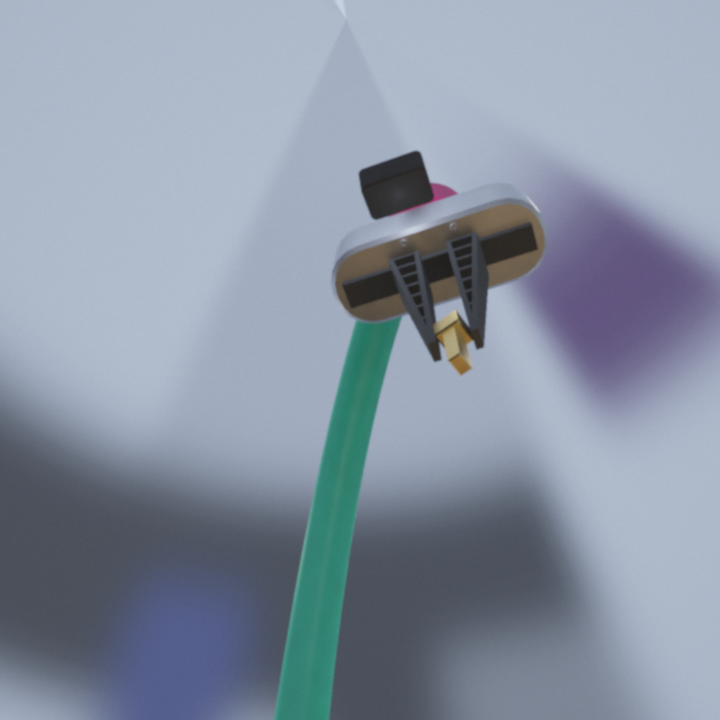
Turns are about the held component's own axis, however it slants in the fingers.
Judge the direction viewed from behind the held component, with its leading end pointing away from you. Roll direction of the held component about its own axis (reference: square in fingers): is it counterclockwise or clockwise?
Clockwise

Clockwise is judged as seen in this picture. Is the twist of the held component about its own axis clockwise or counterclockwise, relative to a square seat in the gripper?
Counterclockwise

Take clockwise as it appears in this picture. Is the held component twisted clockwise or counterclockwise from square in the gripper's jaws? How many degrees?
Counterclockwise, 19°

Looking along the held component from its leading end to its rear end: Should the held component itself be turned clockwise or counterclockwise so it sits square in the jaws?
Clockwise
